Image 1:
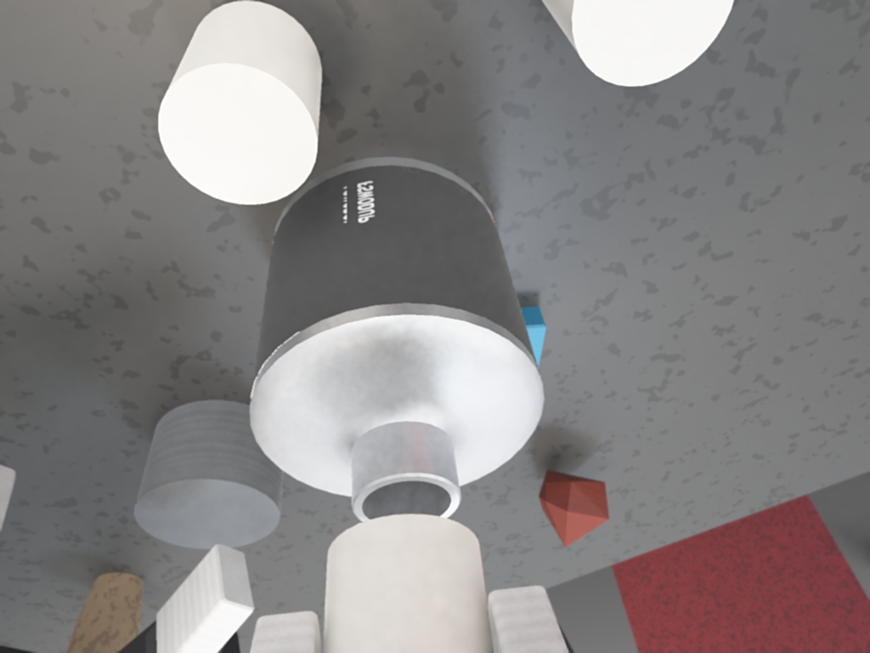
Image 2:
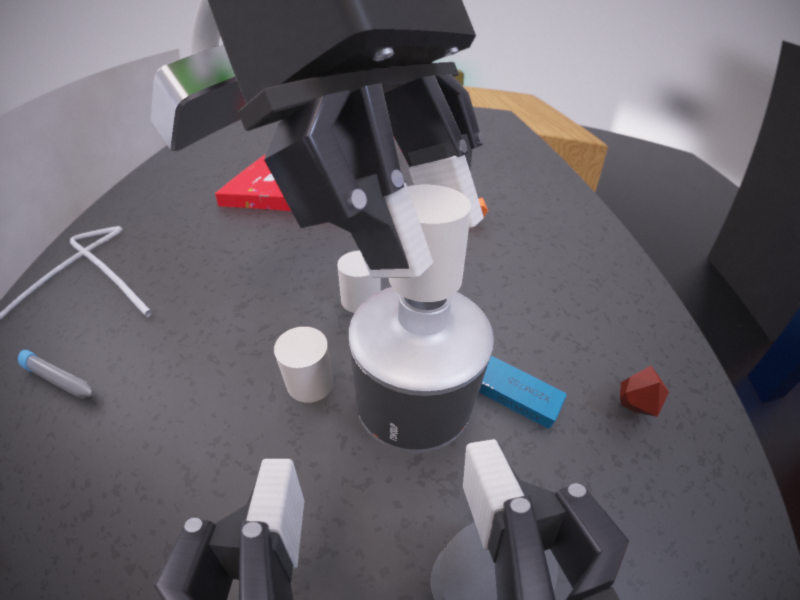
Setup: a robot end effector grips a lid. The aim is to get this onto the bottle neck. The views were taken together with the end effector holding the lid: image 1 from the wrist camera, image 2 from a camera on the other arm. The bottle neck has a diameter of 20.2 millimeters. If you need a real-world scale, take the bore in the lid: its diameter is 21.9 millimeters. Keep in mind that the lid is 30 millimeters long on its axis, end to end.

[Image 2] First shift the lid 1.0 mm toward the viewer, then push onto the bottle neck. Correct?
Not yet. That move goes the wrong way. Shift the lid 1.0 mm away from the viewer. Then slide it straight on.
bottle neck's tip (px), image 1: [406, 505]
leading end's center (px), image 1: [404, 552]
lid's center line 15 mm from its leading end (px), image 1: [408, 643]
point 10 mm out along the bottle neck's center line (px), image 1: [411, 557]
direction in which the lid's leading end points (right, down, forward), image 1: [-0.08, -0.68, 0.73]
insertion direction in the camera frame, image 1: [-0.10, -0.69, 0.71]
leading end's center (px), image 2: [425, 277]
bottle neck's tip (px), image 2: [425, 295]
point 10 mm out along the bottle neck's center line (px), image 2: [427, 274]
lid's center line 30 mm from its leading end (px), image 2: [428, 203]
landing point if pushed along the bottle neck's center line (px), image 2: [423, 296]
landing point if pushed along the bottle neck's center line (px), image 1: [400, 505]

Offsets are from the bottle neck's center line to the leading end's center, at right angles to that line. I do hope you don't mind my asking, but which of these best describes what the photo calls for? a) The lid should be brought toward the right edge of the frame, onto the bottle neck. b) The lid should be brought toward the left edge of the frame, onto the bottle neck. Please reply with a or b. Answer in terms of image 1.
a

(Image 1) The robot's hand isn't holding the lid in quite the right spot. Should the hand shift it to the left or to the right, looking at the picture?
It should shift it to the right.

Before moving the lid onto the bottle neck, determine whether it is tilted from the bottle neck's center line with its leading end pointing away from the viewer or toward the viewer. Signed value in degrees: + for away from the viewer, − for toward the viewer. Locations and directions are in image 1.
+1
